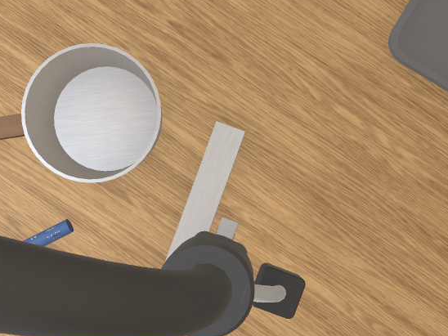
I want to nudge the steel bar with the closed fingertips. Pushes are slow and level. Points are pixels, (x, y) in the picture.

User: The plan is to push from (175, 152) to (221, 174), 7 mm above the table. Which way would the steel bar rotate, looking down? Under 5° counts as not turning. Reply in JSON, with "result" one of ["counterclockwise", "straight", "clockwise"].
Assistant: {"result": "clockwise"}
